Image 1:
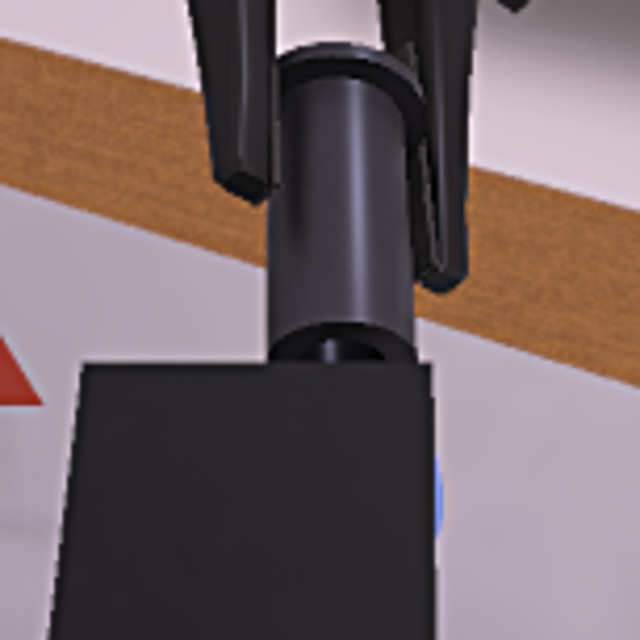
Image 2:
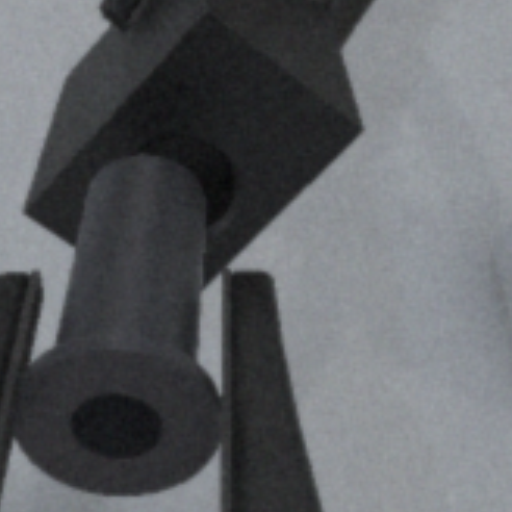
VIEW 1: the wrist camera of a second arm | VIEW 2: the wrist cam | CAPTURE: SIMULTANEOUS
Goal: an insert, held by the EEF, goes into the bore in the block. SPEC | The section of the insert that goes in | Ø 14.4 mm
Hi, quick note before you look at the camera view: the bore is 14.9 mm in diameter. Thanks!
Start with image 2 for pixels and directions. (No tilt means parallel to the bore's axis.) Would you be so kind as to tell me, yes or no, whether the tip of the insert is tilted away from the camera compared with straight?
No
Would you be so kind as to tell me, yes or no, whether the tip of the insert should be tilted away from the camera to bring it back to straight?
Yes
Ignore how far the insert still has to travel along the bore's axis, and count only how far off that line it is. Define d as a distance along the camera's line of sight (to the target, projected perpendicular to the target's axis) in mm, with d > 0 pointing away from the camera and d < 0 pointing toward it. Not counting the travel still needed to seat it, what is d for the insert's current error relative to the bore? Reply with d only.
-5
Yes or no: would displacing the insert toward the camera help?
No
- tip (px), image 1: [341, 366]
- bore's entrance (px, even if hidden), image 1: [274, 480]
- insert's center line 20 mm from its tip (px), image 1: [337, 204]
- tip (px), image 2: [146, 204]
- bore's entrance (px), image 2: [179, 190]
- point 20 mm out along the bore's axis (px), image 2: [174, 282]
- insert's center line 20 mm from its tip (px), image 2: [130, 323]
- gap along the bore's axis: 0.011 m
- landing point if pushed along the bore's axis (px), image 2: [151, 158]
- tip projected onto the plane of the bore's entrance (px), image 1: [339, 474]
